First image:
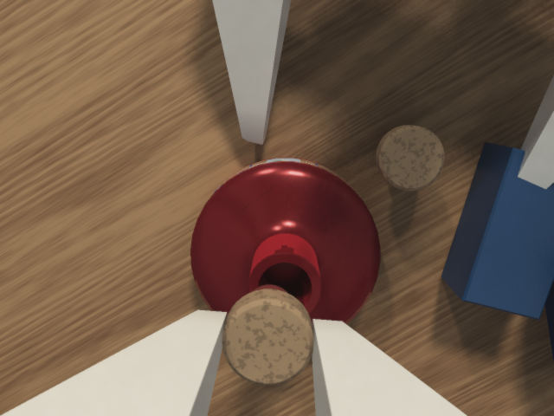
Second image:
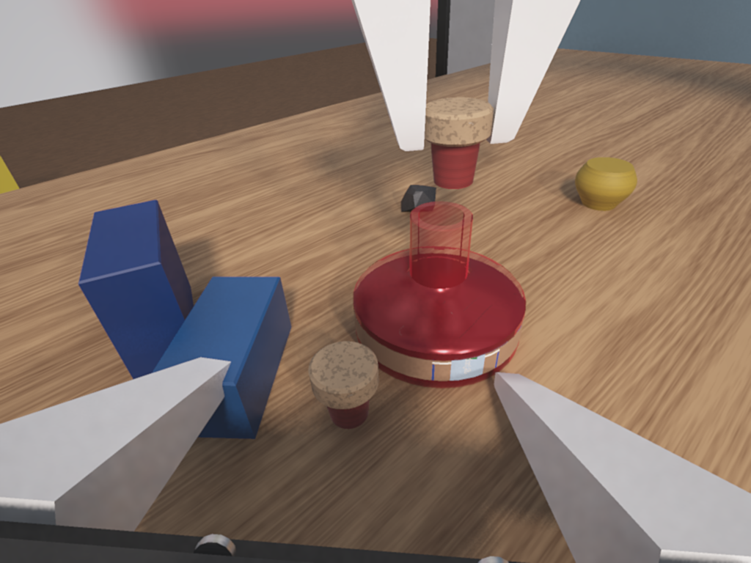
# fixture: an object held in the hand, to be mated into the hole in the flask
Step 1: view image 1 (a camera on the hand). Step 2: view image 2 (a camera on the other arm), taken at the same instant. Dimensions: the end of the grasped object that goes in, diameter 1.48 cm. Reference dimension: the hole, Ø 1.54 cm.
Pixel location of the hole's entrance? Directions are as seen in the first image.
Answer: [284, 288]
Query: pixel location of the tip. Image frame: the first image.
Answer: [269, 307]
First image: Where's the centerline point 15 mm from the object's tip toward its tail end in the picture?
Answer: [268, 329]
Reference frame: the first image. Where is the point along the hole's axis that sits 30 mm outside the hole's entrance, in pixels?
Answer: [284, 331]
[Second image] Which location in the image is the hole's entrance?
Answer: [441, 214]
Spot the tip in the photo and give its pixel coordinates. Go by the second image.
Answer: [453, 180]
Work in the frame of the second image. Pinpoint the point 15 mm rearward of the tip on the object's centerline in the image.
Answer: [455, 134]
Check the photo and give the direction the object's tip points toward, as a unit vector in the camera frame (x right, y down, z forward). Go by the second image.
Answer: [0.06, 0.80, 0.60]
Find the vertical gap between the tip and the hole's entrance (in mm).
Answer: 11
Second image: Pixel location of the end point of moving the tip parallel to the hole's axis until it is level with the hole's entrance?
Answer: [451, 211]
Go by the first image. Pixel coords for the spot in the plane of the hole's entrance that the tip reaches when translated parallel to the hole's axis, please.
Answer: [270, 293]
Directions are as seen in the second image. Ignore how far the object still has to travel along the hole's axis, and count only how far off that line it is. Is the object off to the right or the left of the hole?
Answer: It's off to the right.
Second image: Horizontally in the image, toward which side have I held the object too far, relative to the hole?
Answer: The right.
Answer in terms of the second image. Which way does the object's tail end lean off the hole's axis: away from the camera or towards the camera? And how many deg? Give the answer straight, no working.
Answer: 1 deg towards
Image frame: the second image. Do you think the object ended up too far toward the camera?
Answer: No
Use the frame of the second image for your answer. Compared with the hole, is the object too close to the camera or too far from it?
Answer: Too far
